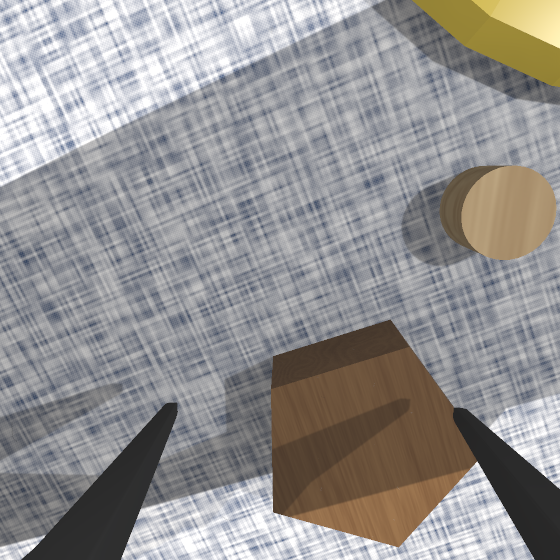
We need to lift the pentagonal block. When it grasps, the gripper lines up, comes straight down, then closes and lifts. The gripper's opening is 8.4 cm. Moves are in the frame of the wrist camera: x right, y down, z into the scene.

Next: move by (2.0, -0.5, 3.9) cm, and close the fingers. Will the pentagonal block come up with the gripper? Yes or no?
Yes

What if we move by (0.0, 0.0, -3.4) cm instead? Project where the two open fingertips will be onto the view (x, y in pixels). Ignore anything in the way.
(147, 446) and (505, 453)
